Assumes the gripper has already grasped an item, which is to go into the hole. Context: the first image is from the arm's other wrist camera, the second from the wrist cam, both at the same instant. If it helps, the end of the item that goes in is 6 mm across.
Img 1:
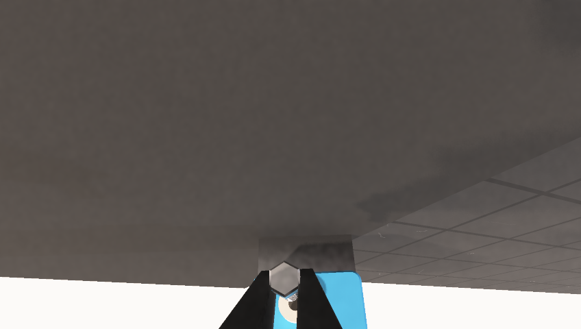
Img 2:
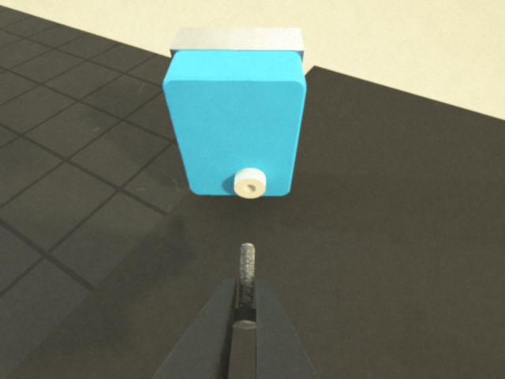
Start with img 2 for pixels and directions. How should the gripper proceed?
It's lined up and straight, so slide it straight in.
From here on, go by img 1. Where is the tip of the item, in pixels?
[290, 293]
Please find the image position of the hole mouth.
[295, 303]
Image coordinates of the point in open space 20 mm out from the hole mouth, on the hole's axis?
[292, 297]
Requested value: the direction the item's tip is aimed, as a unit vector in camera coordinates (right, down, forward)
[0.06, 0.49, 0.87]
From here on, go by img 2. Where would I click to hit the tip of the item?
[247, 246]
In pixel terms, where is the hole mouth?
[249, 188]
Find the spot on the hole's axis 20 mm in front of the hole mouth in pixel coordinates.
[248, 222]
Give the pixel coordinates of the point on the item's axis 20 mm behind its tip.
[246, 292]
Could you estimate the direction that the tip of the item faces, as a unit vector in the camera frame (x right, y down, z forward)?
[0.02, -0.78, 0.63]
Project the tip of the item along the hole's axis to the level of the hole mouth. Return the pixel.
[249, 188]
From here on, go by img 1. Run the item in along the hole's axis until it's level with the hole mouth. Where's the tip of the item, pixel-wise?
[295, 303]
